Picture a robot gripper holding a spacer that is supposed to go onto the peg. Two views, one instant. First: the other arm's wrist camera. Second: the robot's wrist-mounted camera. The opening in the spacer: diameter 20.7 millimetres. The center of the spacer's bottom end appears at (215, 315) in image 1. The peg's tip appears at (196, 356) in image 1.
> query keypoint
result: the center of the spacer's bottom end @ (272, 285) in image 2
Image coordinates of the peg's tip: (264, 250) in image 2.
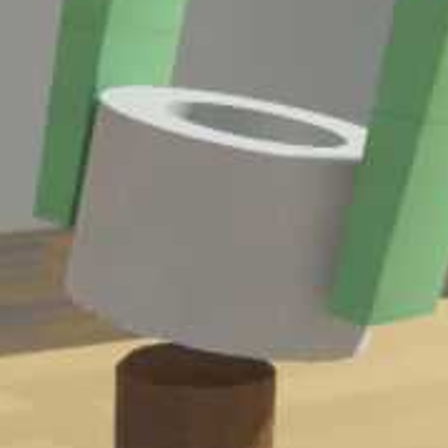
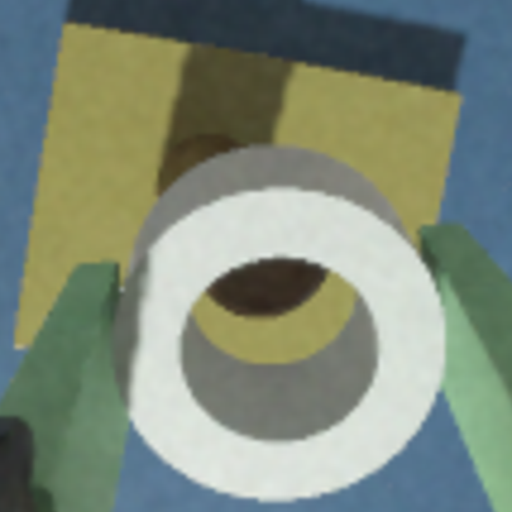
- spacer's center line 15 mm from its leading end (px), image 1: (242, 185)
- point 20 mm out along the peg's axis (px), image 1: (201, 178)
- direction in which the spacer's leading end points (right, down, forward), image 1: [-0.17, 0.93, 0.34]
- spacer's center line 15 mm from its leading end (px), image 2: (277, 329)
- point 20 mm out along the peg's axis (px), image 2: (296, 287)
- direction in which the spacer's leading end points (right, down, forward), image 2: [-0.02, -0.25, 0.97]
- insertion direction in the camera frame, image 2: [-0.16, -0.16, 0.97]
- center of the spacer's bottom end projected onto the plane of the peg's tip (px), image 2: (266, 277)
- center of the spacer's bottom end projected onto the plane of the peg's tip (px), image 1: (214, 351)

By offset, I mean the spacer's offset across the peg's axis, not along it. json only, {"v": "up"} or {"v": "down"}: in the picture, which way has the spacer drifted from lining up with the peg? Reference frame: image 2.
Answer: {"v": "down"}

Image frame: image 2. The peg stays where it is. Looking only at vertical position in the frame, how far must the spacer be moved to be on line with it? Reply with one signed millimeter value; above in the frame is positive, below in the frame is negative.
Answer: +3 mm

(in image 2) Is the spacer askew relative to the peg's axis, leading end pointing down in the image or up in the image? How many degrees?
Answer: 5.2° up

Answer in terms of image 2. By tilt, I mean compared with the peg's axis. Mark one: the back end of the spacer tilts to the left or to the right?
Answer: left

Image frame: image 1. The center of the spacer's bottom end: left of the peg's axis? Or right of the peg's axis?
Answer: right

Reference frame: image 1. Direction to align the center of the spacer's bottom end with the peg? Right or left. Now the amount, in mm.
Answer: 2 mm left
